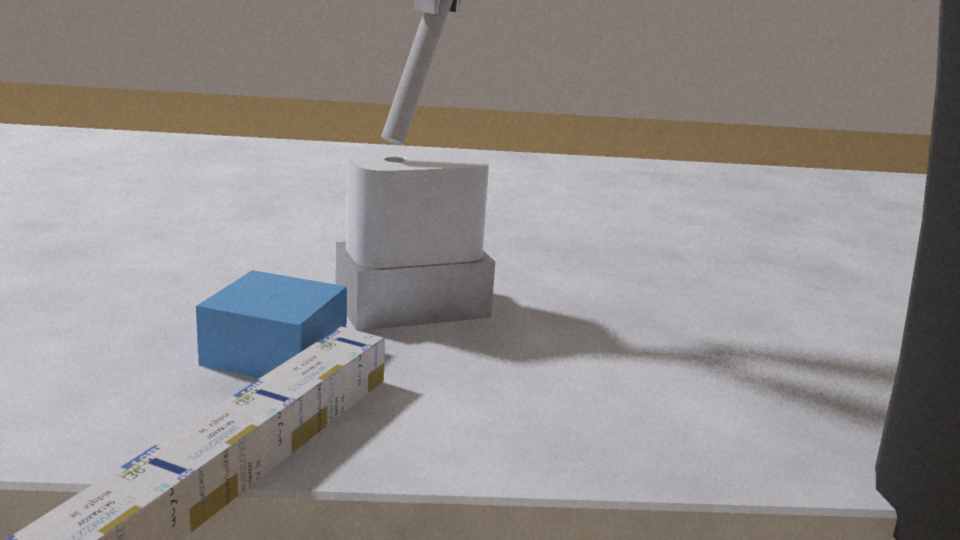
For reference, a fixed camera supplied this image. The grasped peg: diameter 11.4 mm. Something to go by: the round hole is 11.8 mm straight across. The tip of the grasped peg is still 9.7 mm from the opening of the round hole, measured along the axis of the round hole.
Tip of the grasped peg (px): (392, 140)
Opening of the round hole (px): (396, 159)
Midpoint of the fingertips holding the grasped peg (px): (437, 11)
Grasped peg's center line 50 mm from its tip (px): (425, 44)
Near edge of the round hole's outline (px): (396, 162)
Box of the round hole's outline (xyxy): [384, 156, 408, 162]
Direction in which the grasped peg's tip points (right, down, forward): [-0.32, 0.95, -0.05]
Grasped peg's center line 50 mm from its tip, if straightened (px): (395, 34)
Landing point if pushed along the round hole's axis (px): (391, 160)

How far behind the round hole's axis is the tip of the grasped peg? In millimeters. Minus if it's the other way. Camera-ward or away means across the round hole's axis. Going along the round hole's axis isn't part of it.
-2.1

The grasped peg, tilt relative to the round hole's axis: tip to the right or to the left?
Left

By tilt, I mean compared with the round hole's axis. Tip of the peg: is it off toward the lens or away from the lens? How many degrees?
Toward the lens, 22°
